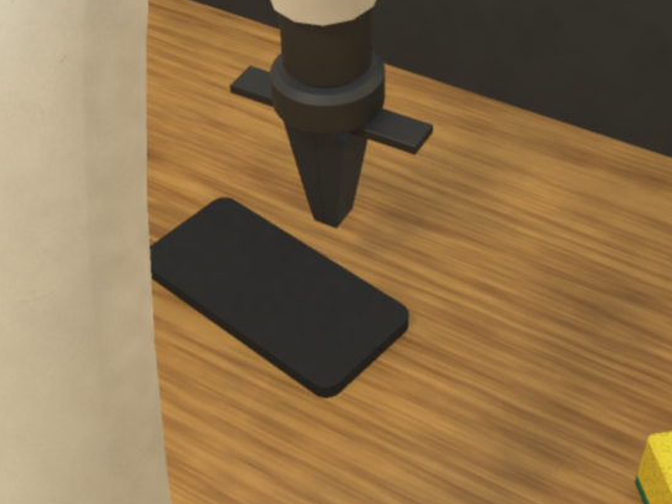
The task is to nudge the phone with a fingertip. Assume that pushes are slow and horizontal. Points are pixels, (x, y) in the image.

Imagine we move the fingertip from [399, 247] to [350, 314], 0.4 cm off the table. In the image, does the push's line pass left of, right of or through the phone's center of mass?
Right of it

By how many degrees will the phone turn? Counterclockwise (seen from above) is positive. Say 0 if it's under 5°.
-19
